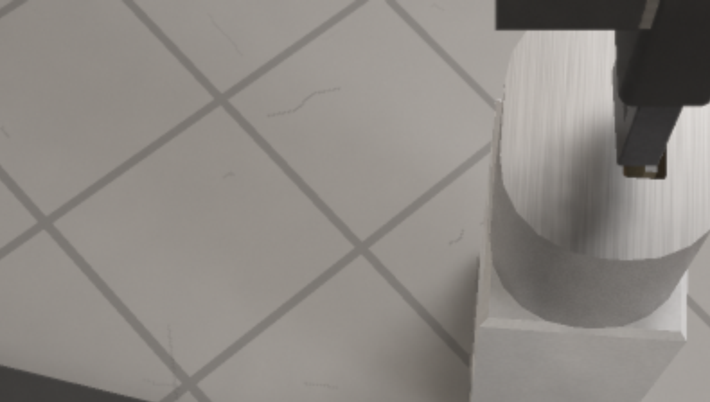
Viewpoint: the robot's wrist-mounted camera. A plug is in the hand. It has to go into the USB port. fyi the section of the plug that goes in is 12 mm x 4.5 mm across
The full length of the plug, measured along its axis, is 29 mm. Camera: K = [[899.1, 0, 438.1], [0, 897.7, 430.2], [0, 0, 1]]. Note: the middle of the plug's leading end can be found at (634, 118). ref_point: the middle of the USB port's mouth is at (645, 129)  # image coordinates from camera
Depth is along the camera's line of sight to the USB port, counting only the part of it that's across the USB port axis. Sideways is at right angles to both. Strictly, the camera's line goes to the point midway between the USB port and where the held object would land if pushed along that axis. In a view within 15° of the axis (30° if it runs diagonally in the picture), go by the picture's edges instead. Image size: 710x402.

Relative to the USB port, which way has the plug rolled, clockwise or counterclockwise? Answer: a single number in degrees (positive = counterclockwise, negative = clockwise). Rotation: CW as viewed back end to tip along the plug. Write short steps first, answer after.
Across its tip, its midline runs from (613, 118) to (654, 118)
Matched to the USB port, that would run from (613, 116) to (654, 119)
So it's rolled about 4° counterclockwise
So: 4

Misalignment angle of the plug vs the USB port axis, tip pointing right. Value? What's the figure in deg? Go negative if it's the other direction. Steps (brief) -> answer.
Tip at (634, 118)
10 mm back along its center line: (655, 59)
If it were straight, that would be at (655, 59)
The difference has a component of 0.0 px left
At about 10.13 px/mm, that's 0.0 / 10.13 = 0.0 mm
Its back end leans asin(0.0 / 10) = 0° that way
So: 0
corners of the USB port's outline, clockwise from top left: (625, 81), (667, 84), (666, 180), (622, 177)
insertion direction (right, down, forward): [0.00, 0.25, 0.97]
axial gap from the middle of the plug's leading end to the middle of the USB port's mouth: 3.6 mm
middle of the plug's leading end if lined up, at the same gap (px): (652, 111)
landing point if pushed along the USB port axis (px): (627, 136)
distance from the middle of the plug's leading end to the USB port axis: 2.2 mm
